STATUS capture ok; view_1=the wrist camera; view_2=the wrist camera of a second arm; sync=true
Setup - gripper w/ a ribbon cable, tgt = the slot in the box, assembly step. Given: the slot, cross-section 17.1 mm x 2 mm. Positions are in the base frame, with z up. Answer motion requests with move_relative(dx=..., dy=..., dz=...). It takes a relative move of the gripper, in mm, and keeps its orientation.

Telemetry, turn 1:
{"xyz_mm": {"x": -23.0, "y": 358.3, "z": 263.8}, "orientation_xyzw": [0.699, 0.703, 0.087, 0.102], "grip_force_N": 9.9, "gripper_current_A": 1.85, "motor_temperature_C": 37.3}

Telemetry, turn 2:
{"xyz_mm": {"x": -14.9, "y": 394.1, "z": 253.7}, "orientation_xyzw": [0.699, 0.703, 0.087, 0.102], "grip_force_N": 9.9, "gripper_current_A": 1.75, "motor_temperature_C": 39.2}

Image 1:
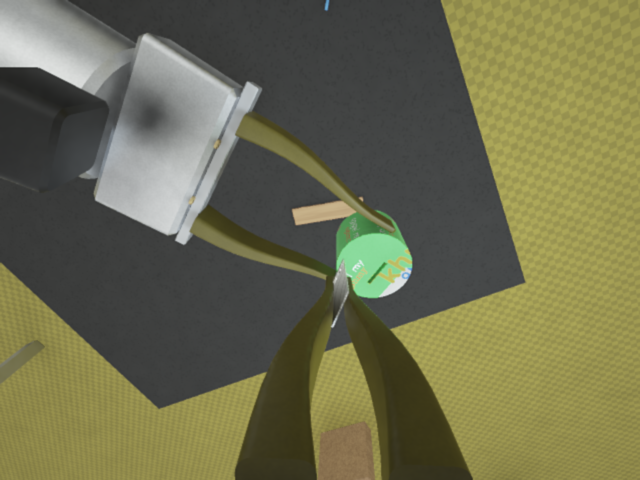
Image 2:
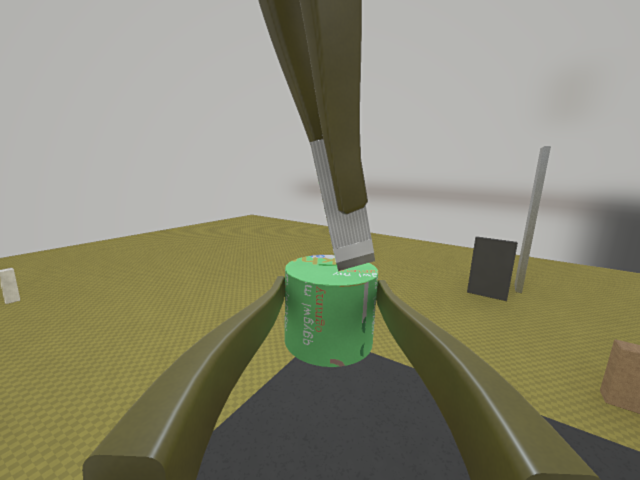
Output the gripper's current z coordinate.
253.7 mm
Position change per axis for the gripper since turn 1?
{"x": 8.1, "y": 35.8, "z": -10.1}
